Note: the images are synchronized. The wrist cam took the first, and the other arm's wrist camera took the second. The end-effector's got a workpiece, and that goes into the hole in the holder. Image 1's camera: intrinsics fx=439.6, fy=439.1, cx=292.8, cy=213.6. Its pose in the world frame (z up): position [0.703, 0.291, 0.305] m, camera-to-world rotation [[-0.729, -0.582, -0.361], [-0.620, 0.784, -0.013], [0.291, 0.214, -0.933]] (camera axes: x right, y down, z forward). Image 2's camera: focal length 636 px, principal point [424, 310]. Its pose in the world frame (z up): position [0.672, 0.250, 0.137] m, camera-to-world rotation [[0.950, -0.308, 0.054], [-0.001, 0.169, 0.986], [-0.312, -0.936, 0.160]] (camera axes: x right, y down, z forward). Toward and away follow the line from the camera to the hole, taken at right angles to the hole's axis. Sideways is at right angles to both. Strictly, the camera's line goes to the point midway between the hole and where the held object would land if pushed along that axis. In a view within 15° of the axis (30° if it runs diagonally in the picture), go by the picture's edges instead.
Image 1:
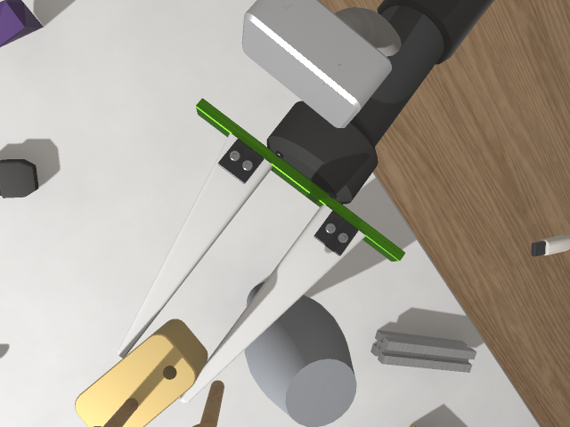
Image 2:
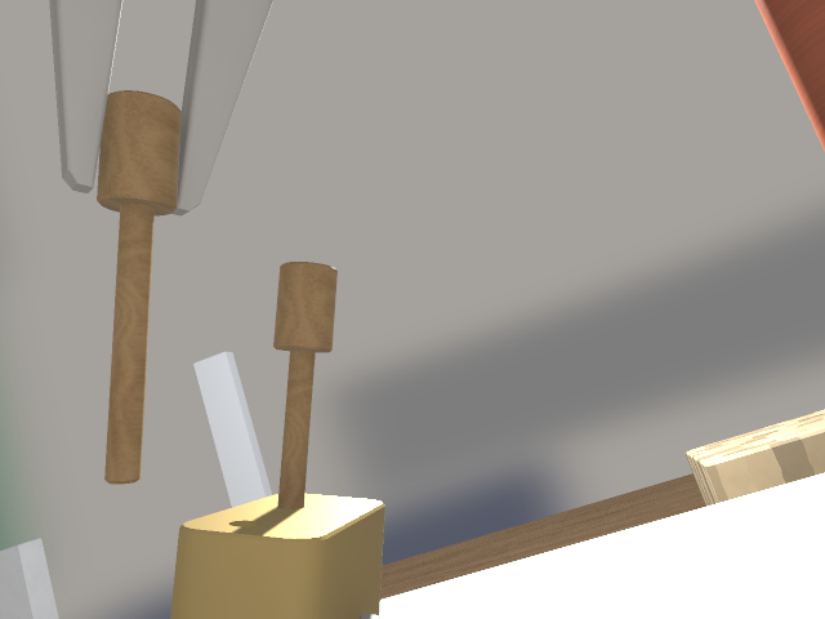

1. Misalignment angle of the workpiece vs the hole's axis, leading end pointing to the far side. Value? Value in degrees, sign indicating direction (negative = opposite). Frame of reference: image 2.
+1
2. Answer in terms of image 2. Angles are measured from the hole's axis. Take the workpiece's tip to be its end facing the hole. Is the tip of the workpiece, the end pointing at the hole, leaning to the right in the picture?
Yes
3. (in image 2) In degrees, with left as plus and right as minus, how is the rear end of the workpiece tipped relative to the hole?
+3°
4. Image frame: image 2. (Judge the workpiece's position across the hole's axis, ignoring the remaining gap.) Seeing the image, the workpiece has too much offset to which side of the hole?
The left
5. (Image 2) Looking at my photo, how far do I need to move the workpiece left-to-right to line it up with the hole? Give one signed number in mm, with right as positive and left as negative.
+21.4 mm
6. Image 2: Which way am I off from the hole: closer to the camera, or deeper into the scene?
Closer to the camera.
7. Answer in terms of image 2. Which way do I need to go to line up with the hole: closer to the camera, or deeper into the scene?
Deeper into the scene.
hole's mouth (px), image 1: [169, 372]
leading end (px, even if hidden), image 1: [217, 386]
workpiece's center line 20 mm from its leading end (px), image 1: [212, 406]
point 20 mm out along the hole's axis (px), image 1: [156, 389]
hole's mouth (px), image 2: [245, 523]
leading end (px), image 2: [122, 482]
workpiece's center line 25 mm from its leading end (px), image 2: [130, 337]
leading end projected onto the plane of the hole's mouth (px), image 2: [117, 530]
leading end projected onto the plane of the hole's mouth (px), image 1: [220, 379]
